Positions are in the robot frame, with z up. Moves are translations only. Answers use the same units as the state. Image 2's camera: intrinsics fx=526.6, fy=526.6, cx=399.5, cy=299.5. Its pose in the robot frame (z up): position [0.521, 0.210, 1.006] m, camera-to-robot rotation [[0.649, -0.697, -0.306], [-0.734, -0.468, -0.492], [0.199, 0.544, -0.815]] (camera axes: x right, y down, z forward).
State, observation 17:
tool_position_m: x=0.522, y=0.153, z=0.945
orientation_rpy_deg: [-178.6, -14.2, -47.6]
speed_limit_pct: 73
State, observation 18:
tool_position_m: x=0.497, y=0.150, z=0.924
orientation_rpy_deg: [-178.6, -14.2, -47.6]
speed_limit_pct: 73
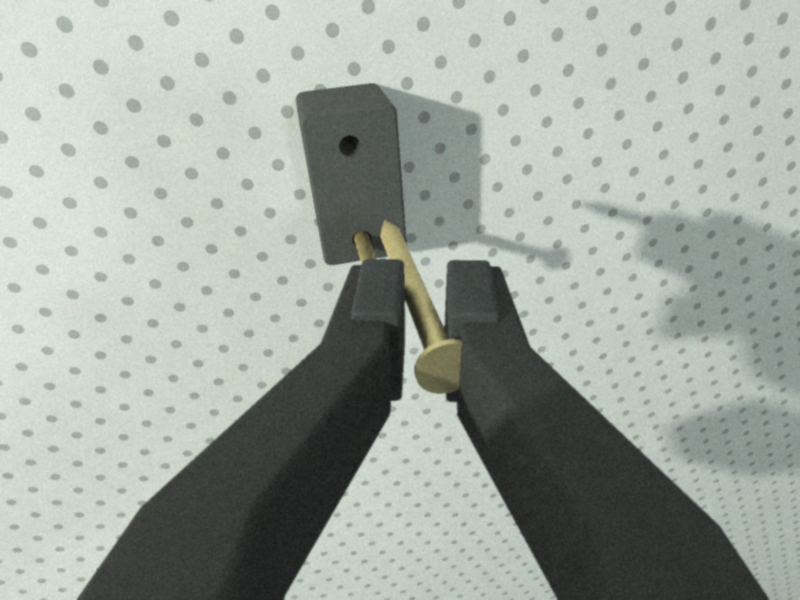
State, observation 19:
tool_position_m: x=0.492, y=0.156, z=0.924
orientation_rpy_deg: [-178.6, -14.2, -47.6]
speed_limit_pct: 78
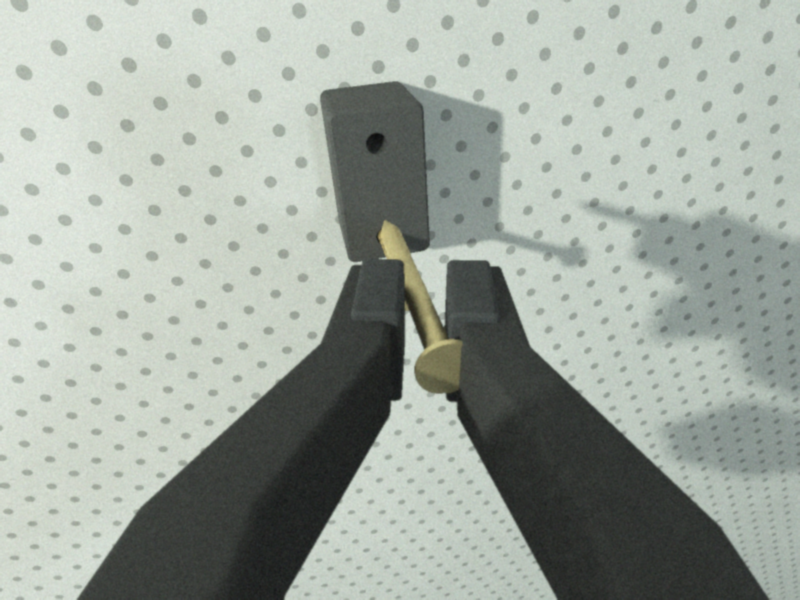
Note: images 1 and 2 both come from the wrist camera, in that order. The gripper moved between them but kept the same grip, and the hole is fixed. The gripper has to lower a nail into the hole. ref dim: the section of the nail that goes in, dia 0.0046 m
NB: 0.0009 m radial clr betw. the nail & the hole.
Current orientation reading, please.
[-178.6, -14.2, -47.6]
